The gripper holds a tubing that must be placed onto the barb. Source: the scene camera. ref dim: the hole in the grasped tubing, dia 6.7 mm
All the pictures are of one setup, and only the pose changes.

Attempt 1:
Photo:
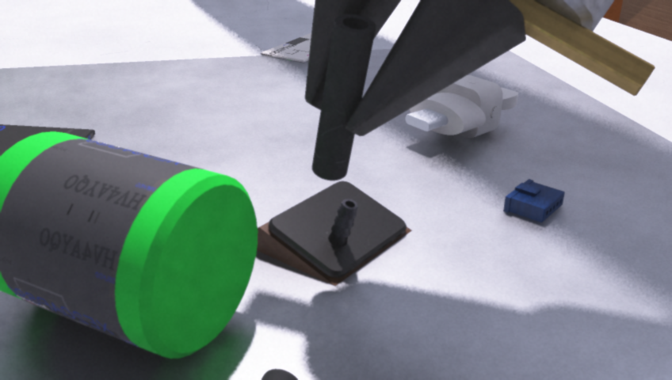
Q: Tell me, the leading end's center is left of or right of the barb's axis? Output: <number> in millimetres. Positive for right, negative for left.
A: -9.0

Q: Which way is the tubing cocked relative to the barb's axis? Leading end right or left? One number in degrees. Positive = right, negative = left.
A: 6

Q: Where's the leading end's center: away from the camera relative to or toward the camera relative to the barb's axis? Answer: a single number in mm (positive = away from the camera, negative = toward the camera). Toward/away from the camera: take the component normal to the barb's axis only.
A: -2.4

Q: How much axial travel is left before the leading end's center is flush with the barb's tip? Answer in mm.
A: 11.1 mm

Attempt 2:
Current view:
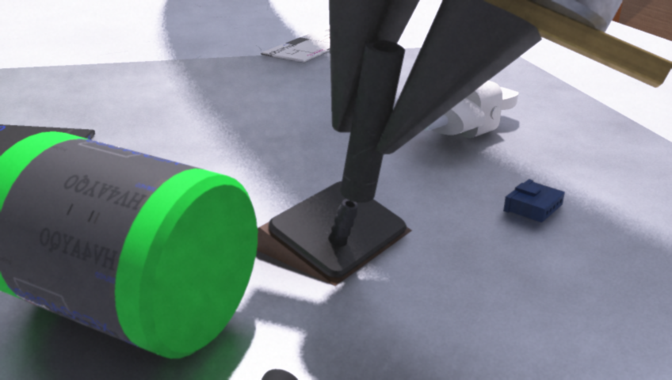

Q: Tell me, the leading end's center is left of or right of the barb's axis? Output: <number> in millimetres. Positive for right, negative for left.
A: 1.0

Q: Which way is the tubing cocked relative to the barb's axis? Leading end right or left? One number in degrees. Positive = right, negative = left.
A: 7

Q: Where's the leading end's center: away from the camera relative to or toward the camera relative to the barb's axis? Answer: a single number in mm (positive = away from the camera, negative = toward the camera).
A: -0.6

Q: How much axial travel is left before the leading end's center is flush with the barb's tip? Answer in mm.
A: 5.1 mm

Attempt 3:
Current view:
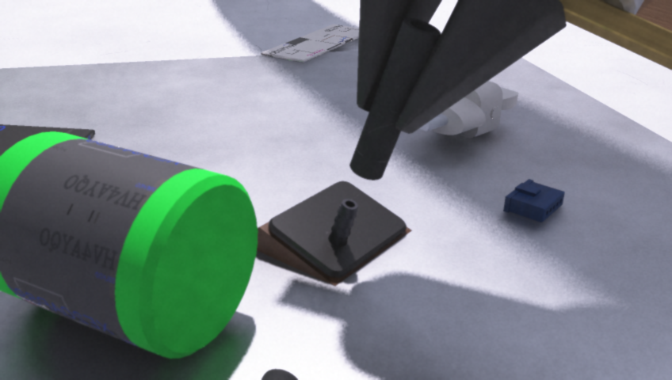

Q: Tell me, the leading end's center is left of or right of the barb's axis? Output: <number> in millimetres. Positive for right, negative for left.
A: 1.2

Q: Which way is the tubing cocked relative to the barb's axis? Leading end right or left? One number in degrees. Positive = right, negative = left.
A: -2

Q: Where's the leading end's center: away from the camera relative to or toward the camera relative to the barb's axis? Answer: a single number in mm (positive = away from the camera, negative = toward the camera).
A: 3.2

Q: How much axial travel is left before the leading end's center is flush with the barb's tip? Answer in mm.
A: 11.2 mm

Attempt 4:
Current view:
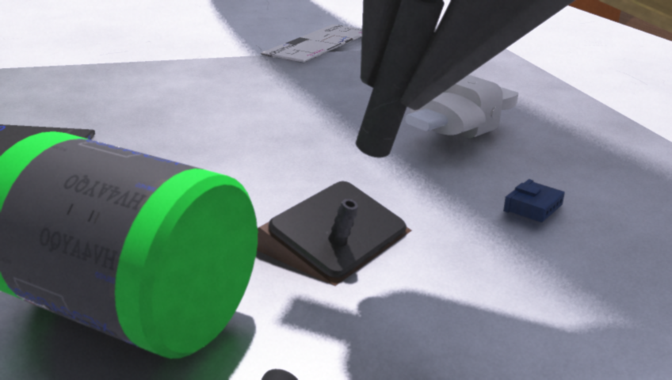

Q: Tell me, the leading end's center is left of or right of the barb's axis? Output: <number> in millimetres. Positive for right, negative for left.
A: 0.9

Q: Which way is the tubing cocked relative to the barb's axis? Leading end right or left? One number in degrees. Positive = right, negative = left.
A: 0

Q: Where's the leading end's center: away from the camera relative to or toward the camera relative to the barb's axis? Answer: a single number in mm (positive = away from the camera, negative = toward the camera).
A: 2.1

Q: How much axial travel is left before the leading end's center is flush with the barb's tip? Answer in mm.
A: 20.4 mm

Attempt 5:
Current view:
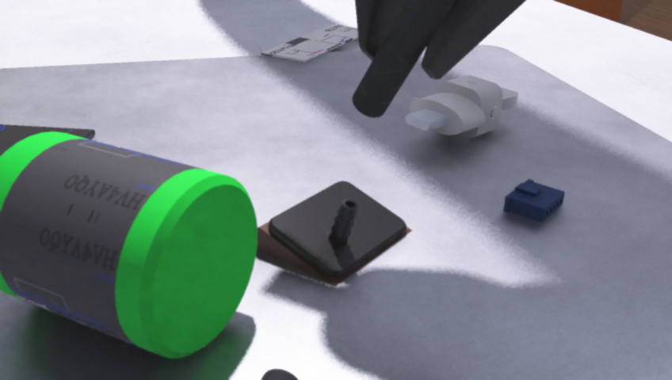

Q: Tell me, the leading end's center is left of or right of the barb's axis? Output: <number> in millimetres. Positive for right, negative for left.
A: -4.2

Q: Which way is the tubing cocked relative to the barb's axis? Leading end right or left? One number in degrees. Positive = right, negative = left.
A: -10

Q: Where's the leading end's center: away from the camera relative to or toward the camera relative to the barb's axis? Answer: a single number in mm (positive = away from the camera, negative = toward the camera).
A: 9.3

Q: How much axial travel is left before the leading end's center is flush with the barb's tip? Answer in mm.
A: 29.3 mm

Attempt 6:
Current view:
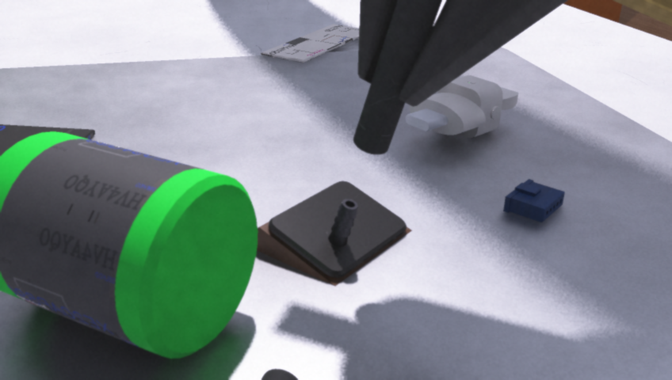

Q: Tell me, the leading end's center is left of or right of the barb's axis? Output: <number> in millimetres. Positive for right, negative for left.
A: 0.0

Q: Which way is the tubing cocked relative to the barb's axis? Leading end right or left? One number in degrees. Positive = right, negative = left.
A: 0

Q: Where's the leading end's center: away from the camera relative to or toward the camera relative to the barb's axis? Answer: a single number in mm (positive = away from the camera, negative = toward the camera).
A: 0.0

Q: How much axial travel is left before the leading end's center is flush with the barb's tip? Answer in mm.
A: 22.4 mm

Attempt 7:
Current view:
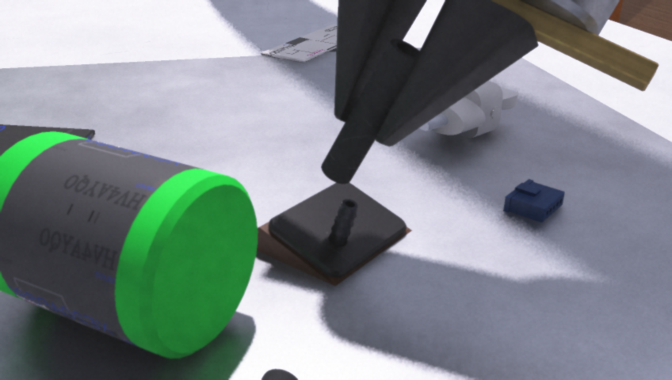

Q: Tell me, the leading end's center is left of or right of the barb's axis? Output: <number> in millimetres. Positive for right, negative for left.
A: -7.1

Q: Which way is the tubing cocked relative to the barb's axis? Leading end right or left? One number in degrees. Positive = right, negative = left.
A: -11

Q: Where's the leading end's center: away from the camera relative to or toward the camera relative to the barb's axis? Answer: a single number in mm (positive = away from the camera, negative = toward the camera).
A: 9.9

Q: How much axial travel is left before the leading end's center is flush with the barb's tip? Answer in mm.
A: 2.4 mm

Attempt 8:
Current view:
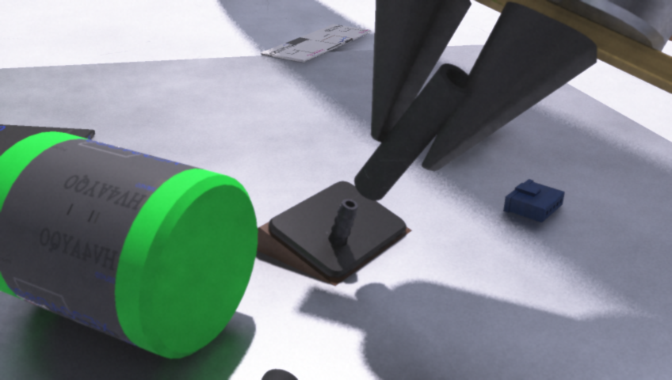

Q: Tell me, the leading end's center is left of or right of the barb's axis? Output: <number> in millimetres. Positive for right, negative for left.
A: 3.7

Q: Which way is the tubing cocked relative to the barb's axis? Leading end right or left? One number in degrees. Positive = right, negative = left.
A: -15

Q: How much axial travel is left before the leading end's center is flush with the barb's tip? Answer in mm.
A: 7.8 mm
